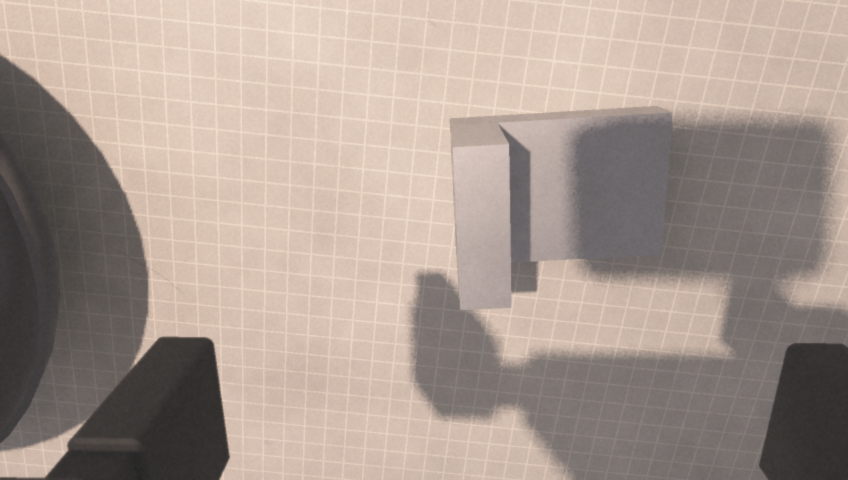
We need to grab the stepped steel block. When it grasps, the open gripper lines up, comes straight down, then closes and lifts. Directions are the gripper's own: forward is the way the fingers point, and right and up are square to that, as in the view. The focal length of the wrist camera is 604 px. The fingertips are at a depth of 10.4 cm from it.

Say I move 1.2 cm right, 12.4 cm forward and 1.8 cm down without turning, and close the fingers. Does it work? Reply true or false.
true

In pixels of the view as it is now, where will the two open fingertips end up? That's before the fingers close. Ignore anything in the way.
(369, 244) and (621, 245)

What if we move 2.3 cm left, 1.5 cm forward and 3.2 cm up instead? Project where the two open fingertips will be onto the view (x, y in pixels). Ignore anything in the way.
(106, 197) and (633, 200)
